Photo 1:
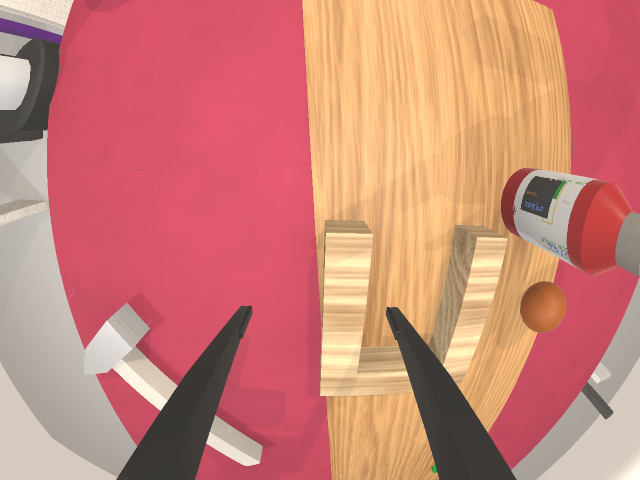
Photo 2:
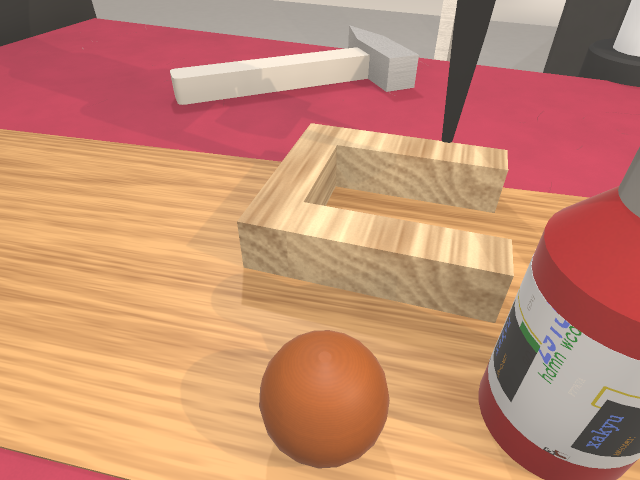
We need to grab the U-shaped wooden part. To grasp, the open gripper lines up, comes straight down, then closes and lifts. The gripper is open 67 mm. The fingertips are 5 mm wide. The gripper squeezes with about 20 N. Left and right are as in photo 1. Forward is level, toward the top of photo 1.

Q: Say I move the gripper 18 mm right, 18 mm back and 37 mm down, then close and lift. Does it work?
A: Yes.

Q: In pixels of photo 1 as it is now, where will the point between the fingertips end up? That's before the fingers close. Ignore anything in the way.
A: [347, 304]

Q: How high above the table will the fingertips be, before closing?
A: 8 mm

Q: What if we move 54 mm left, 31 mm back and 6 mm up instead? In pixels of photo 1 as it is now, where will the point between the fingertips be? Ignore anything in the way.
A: [221, 359]

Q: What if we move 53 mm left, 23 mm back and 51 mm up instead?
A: [192, 413]

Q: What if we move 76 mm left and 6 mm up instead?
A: [173, 310]
